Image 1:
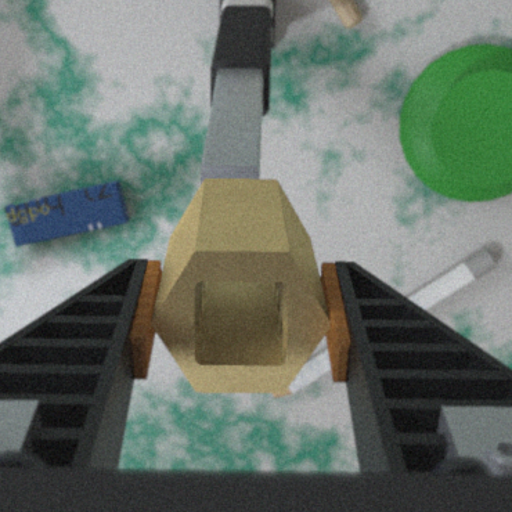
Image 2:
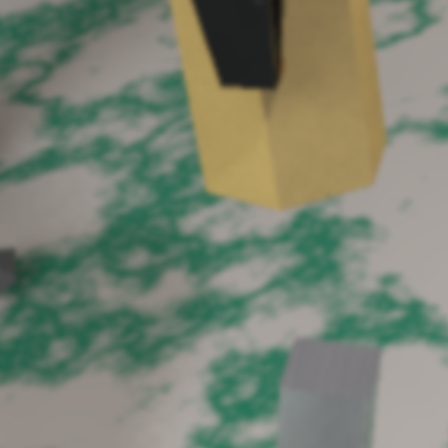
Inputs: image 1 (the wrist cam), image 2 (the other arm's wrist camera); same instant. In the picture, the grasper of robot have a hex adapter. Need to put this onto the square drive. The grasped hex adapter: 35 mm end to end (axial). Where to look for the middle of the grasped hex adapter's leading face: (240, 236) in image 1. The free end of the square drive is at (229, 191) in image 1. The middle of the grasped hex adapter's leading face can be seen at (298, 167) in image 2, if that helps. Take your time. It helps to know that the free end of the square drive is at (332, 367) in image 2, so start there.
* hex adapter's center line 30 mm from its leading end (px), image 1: (240, 308)
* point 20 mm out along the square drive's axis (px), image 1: (224, 240)
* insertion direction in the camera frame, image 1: [0.04, -0.53, 0.84]
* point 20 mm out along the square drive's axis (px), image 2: (341, 247)
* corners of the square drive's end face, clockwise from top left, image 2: (295, 336), (382, 348), (370, 400), (278, 388)
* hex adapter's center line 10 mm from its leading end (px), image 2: (287, 98)
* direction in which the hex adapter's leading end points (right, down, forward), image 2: [0.07, 0.87, 0.48]
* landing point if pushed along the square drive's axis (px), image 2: (287, 347)
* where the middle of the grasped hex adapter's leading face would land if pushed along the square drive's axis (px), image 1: (245, 163)
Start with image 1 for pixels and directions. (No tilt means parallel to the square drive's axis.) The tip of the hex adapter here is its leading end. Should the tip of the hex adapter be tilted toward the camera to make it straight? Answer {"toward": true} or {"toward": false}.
{"toward": true}
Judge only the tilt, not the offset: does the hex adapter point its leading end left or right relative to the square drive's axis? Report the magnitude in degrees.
left, 1°
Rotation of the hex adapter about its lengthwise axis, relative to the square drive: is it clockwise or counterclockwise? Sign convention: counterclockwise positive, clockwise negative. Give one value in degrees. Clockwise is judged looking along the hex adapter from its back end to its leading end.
0
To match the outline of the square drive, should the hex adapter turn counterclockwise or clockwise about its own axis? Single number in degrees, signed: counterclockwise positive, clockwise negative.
0
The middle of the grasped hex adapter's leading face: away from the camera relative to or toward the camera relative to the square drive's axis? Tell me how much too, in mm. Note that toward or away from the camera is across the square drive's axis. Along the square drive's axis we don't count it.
toward, 7.1 mm
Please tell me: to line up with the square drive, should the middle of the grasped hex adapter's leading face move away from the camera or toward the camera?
away
